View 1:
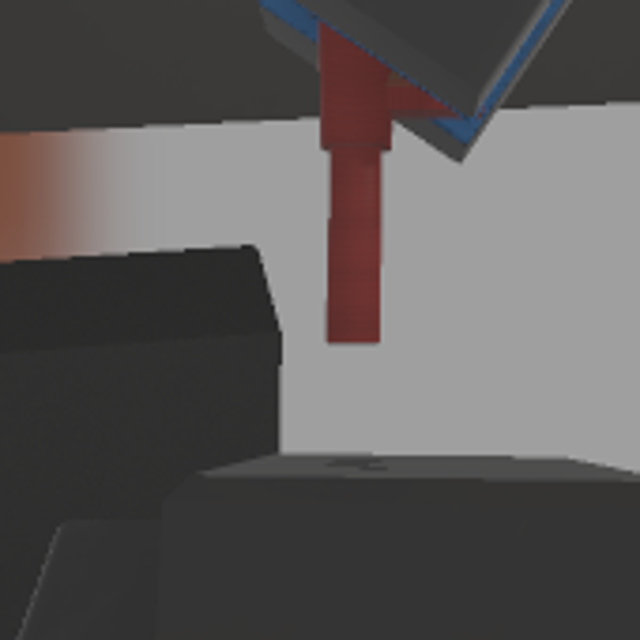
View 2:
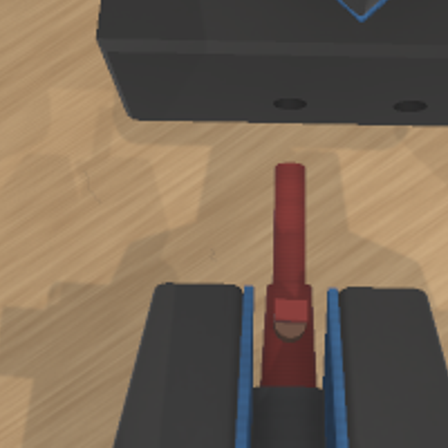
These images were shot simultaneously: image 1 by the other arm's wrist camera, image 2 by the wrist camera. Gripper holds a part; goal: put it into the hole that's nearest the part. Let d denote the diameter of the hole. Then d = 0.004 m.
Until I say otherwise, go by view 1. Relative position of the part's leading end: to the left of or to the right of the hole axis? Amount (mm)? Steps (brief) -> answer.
Tip at [352, 343], hole at [364, 460]
Gap along the axis ≈ 7.2 mm
Pushed straight in, it lands at [350, 460]
Its miss has a component of 13.2 px to the left
Scale that way ≈ 15.61 px/mm
Offset = 13.2 / 15.61 = 0.8 mm
Answer: 0.8 mm left
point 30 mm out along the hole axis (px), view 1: [370, 7]
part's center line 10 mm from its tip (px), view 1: [355, 189]
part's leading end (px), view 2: [290, 166]
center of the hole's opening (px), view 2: [290, 104]
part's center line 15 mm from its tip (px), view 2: [289, 309]
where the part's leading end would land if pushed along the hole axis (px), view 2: [290, 106]
